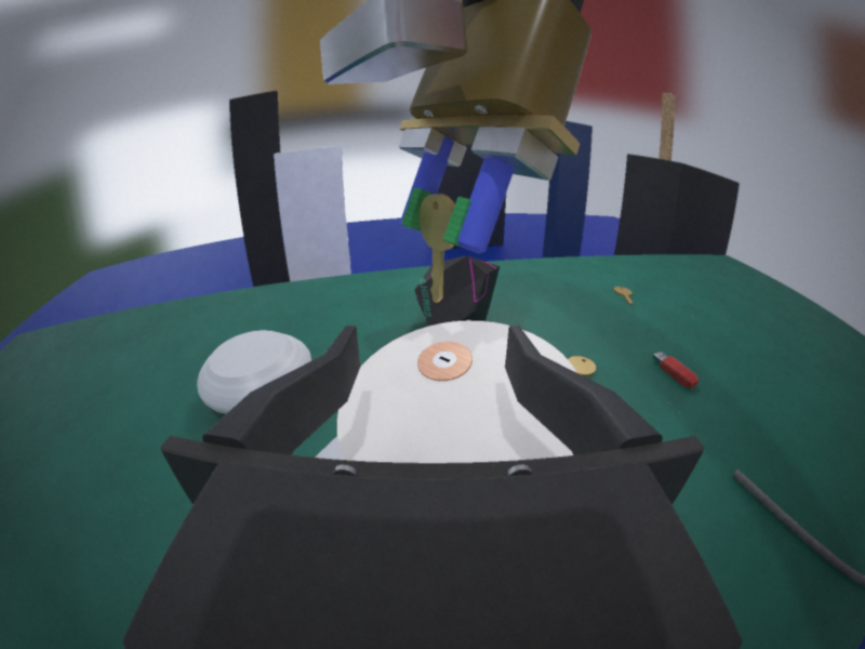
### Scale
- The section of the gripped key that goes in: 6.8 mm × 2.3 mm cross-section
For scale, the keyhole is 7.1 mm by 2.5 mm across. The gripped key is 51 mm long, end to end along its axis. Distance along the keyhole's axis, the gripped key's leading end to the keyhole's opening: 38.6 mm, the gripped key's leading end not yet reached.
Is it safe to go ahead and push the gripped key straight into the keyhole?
Not yet. Tilt the gripped key's tail end 9° left and 7° towards the camera, pivoting on its tip. Roll it 16° counterclockwise, as seen from its tail end. Then slide it straight in.
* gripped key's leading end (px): (436, 301)
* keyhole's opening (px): (444, 359)
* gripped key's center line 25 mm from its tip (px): (437, 251)
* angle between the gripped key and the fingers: 22°
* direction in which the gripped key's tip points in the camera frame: [-0.02, 0.86, 0.50]
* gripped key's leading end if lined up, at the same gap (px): (436, 301)
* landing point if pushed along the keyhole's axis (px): (444, 359)
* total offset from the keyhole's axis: 0.1 mm
